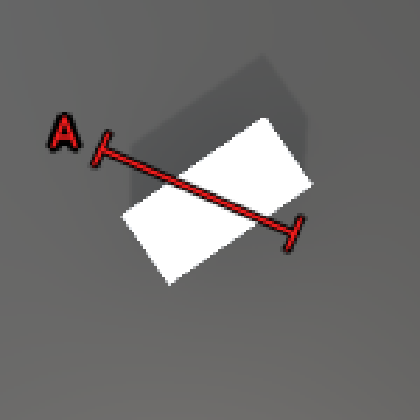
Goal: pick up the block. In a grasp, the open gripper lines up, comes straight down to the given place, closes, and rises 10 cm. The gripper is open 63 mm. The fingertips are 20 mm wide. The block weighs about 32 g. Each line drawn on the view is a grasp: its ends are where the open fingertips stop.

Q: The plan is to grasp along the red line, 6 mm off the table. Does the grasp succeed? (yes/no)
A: yes
